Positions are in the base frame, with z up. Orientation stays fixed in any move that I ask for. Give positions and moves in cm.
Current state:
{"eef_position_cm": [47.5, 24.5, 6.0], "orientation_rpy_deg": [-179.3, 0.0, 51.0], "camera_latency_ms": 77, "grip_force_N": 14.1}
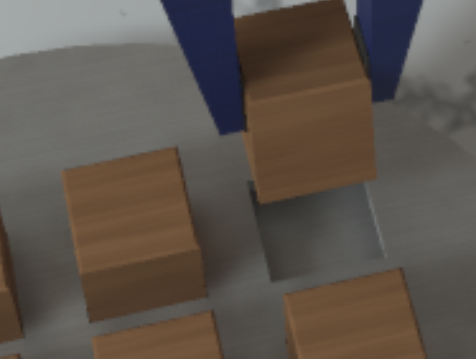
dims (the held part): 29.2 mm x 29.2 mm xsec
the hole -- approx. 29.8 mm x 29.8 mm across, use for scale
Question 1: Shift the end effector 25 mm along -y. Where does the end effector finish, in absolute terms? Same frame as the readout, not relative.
[47.5, 22.0, 6.0]
